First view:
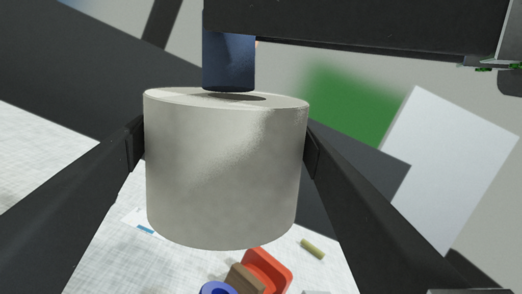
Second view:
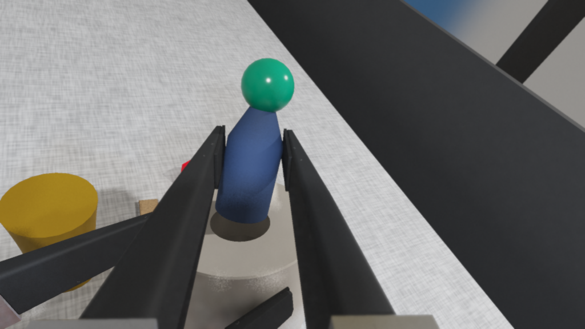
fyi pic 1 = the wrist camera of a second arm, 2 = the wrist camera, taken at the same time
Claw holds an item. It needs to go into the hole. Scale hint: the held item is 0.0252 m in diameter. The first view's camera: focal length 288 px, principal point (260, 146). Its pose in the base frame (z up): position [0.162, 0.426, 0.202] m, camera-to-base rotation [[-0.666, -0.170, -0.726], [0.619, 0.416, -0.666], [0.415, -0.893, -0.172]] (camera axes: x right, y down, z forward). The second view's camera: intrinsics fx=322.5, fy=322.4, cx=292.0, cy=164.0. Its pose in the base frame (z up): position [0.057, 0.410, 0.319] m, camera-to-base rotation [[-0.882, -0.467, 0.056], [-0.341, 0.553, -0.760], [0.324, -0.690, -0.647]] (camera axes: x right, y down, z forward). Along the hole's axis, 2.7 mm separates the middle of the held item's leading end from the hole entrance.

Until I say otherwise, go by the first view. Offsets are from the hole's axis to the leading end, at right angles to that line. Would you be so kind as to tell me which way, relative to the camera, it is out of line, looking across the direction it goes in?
Away from the camera

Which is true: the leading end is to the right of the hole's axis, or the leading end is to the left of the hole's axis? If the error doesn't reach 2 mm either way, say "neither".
left

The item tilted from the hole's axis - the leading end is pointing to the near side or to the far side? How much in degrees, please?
near side, 12 deg

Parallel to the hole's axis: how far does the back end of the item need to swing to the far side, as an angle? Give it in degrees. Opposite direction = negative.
-12

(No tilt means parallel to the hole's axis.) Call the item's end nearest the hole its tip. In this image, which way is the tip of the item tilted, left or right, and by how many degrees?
Right, 3 degrees

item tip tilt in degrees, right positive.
3

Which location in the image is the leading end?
(228, 89)

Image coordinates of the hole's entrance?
(237, 96)

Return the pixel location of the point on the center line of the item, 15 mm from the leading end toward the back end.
(228, 57)

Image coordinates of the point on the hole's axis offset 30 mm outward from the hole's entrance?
(241, 28)

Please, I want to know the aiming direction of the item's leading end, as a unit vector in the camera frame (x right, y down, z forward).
[-0.02, 1.00, 0.07]

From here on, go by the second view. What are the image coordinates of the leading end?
(241, 210)

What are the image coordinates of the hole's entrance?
(240, 221)

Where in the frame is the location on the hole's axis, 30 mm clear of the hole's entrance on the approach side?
(241, 164)

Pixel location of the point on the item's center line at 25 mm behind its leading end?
(251, 161)

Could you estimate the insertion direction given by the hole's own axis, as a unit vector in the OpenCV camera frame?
[-0.09, 0.88, 0.46]

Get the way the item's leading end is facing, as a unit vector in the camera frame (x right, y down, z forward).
[-0.23, 0.92, 0.30]

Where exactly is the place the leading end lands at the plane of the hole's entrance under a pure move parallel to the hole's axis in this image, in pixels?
(241, 214)

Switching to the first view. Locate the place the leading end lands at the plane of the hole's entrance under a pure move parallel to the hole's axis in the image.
(228, 95)
